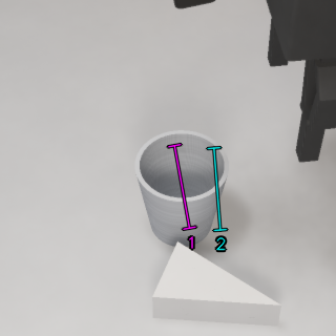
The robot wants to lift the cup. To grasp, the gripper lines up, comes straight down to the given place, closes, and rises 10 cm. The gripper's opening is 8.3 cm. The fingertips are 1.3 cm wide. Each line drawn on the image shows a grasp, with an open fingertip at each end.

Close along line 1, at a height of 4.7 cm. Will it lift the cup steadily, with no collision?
Yes
